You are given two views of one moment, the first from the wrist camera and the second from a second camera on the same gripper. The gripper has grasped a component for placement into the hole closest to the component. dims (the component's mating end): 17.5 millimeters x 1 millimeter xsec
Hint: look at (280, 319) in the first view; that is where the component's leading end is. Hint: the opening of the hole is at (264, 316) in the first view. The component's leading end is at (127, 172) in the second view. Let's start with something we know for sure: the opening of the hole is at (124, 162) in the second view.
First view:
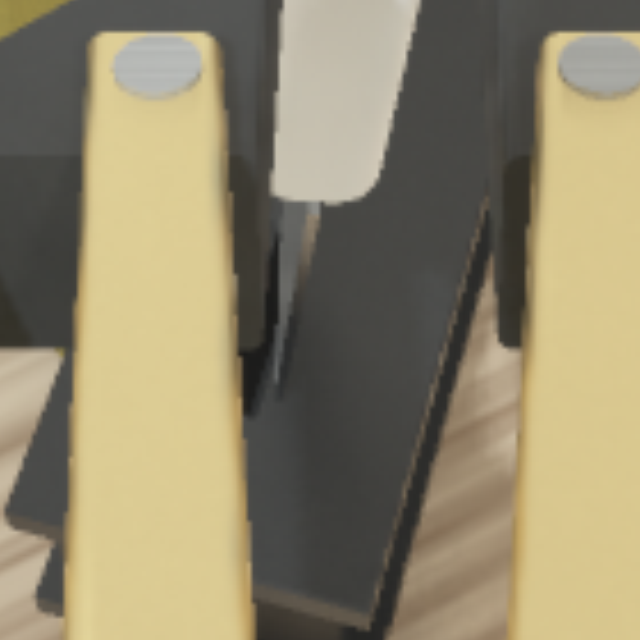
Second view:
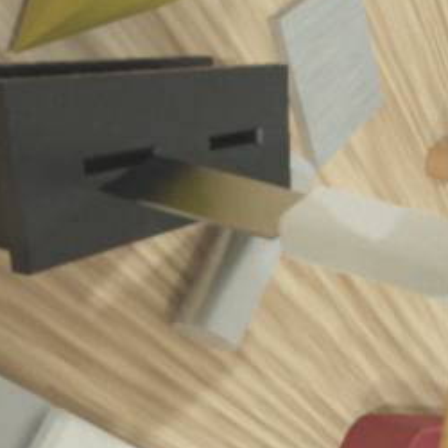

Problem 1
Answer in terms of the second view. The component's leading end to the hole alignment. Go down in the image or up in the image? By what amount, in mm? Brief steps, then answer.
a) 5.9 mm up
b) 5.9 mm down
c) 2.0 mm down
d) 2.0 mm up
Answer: Tip at (127, 172), hole at (124, 162)
Gap along the axis ≈ 1.3 mm
Pushed straight in, it lands at (123, 171)
Its miss has a component of 9.1 px down in the image
Scale that way ≈ 4.63 px/mm
Offset = 9.1 / 4.63 = 2.0 mm
Final answer: d
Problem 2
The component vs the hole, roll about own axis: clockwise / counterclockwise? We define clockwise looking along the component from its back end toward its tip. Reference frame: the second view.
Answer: Counterclockwise
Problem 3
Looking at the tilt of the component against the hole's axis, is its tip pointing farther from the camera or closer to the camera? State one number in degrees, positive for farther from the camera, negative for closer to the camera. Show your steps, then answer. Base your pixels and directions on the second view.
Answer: If it were straight, the component would be seen about 47° from end-on
It's seen about 50° from end-on
Its back end leans 50 - 47 = 3° farther from the camera, so its tip points closer to the camera
Final answer: -3
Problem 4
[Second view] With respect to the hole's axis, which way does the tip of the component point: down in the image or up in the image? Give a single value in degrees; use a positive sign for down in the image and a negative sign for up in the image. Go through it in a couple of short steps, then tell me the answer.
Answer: Tip at (127, 172)
50 mm back along its center line: (333, 228)
If it were straight, that would be at (332, 203)
The difference has a component of 25.0 px down in the image
At about 4.97 px/mm, that's 25.0 / 4.97 = 5.0 mm
Its back end leans asin(5.0 / 50) = 6° that way, so its tip points up in the image
Final answer: -6
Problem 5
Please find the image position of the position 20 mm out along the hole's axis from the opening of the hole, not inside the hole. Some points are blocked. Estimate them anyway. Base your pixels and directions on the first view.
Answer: (255, 225)
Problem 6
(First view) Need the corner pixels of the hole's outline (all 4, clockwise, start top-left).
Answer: (278, 228), (306, 235), (249, 408), (219, 400)
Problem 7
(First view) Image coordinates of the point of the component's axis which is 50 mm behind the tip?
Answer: (323, 75)
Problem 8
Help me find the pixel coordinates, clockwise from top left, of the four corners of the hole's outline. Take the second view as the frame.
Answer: (86, 161), (156, 149), (157, 162), (88, 176)
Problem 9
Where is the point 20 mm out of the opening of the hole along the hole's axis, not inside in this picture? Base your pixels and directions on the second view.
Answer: (201, 174)
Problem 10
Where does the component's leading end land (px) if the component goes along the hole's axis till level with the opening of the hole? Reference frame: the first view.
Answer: (280, 324)
